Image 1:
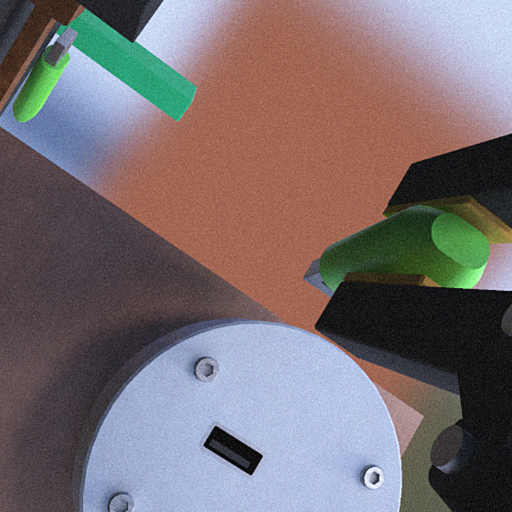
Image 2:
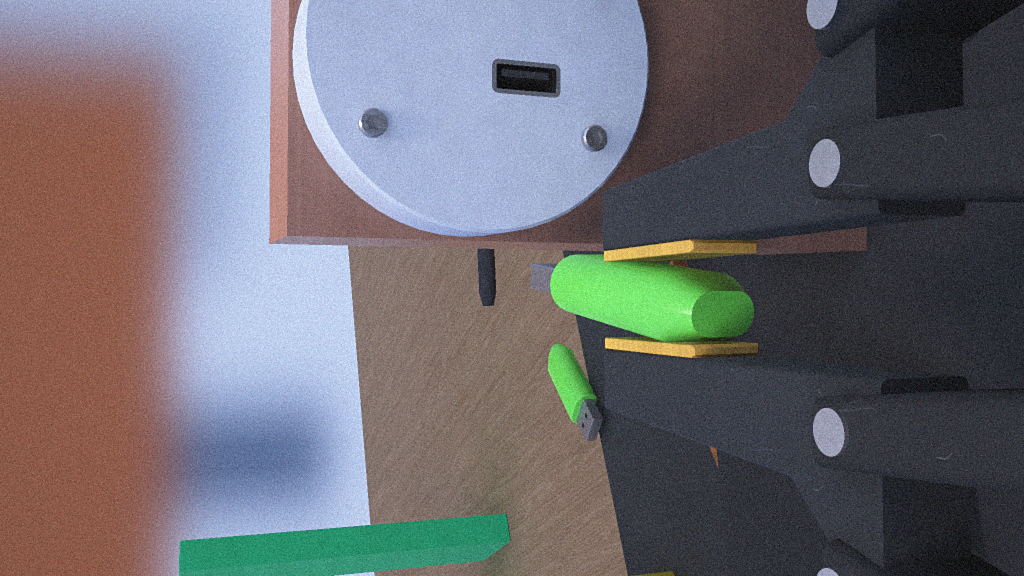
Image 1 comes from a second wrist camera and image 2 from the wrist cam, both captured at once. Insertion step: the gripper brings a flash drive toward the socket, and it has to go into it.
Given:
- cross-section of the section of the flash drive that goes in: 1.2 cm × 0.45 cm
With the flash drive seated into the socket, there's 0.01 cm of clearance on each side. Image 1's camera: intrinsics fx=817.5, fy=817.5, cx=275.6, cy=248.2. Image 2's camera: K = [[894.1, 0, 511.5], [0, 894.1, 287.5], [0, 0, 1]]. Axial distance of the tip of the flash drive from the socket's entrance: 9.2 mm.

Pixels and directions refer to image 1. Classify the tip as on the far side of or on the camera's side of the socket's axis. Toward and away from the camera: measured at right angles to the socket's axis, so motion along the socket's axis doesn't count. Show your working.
Image 1: tip at [331, 285], socket at [233, 450]
Image 2: tip at [560, 275], socket at [526, 78]
Let g be the gap along the axis, d the offset away from image 1's camera, and s the offset downward in image 1
s ≈ -37.0 mm
In image 1 it looks -1.5 mm out along the axis: 0.33 g + 0.89 d + 0.31 s = -1.5
In image 2 it looks -12.3 mm out along the axis: 0.41 g - 0.88 d + 0.25 s = -12.3
Solving: g = 9.2 mm, d = 7.8 mm
Answer: Far side

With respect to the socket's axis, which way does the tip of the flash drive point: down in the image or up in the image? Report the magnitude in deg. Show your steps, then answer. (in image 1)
Tip at [331, 285]
30 mm back along its center line: [400, 261]
If it were straight, that would be at [401, 284]
The difference has a component of 21.7 px up in the image
At about 5.94 px/mm, that's 21.7 / 5.94 = 3.7 mm
Its tail end leans asin(3.7 / 30) = 7° that way, so its tip points down in the image
Answer: Down, 7°
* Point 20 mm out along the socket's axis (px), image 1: [263, 471]
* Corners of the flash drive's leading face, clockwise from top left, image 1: [312, 260], [360, 292], [350, 310], [302, 278]
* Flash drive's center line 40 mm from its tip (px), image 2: [685, 305]
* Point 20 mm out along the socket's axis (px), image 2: [568, 53]
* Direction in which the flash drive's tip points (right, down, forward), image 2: [-0.40, -0.12, 0.91]
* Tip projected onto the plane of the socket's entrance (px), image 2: [541, 275]
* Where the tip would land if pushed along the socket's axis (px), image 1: [314, 285]
